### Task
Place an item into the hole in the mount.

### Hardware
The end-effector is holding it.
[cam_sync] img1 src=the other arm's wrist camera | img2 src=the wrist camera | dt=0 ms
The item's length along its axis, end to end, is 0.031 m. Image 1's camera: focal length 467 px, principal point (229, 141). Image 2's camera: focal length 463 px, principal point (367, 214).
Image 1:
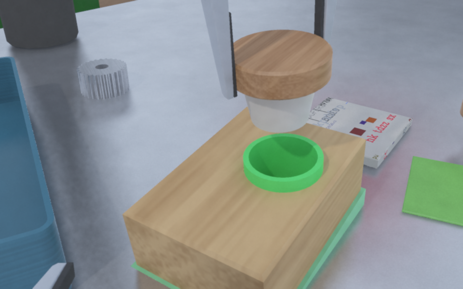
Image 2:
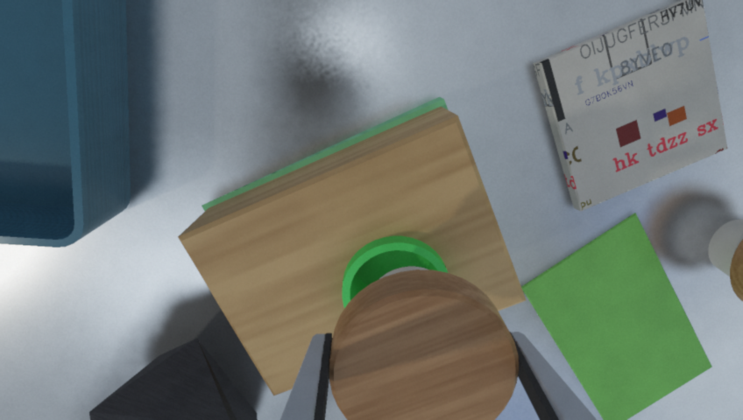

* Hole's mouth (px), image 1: (282, 155)
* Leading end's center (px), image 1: (279, 116)
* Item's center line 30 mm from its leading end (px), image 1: (278, 51)
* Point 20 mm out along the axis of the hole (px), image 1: (282, 116)
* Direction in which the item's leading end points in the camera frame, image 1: [0.08, 0.82, 0.57]
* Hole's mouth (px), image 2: (397, 294)
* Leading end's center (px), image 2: (410, 306)
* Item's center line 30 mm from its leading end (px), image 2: (423, 374)
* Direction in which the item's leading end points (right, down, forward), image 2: [-0.01, -0.31, 0.95]
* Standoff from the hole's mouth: 16.6 mm
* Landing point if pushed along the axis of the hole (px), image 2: (404, 279)
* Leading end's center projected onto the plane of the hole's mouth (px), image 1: (280, 148)

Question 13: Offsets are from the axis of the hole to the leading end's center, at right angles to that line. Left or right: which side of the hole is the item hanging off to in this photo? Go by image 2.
right

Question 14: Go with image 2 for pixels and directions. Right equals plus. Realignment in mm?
-3.2 mm

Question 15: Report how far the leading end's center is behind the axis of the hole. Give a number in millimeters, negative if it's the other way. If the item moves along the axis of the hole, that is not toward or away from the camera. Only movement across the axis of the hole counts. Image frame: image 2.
-4.5

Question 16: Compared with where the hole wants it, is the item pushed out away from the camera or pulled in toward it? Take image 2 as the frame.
Pulled in

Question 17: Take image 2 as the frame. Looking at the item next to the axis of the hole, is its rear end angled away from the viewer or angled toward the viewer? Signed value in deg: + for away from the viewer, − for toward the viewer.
0

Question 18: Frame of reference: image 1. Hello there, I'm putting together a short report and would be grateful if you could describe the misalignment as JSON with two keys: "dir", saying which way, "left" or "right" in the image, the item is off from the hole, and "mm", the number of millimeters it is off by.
{"dir": "left", "mm": 1.1}

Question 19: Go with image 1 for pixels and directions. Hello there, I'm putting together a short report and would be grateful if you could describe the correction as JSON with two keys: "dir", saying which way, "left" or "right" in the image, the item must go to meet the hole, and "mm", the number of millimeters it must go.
{"dir": "right", "mm": 1.1}
